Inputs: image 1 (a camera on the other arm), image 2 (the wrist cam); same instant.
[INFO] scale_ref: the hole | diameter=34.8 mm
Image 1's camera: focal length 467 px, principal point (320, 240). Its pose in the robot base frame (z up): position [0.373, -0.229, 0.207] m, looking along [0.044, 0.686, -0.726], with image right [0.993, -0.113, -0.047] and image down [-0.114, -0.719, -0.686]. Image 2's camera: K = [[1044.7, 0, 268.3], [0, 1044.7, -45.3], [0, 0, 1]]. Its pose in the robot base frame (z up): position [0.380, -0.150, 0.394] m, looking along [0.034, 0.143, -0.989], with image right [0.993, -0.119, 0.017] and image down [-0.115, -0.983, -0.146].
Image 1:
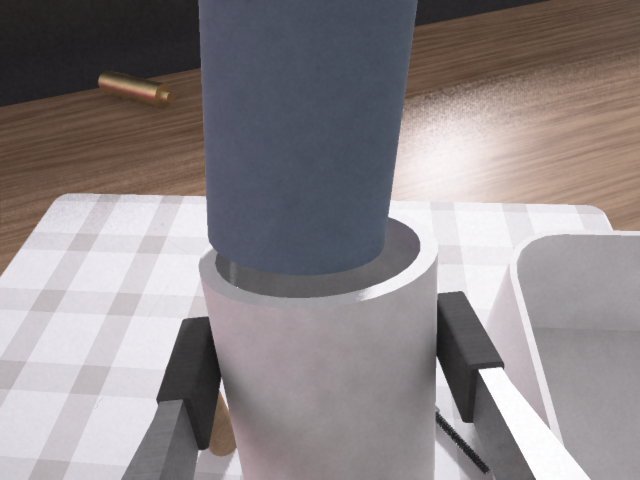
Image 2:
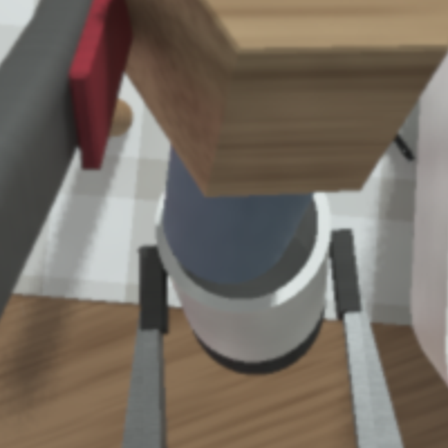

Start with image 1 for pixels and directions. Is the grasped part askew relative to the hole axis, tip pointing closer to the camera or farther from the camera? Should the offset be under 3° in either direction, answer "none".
none
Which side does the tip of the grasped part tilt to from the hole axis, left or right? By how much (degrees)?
left, 9°
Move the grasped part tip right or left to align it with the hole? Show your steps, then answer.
Tip at (297, 232), hole at (317, 245)
Gap along the axis ≈ 2.4 mm
Pushed straight in, it lands at (298, 245)
Its miss has a component of 18.3 px left
Scale that way ≈ 5.81 px/mm
Offset = 18.3 / 5.81 = 3.1 mm
So: right
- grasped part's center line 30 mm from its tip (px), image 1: (306, 42)
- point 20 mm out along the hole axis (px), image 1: (305, 128)
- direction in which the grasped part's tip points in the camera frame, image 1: [-0.06, 0.91, 0.42]
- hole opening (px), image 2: (242, 222)
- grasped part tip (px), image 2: (228, 216)
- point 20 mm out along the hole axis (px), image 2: (237, 193)
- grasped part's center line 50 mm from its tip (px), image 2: (251, 139)
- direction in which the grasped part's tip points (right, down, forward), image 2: [-0.12, 0.50, 0.85]
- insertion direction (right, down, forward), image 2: [0.03, 0.52, 0.85]
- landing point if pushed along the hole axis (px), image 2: (228, 220)
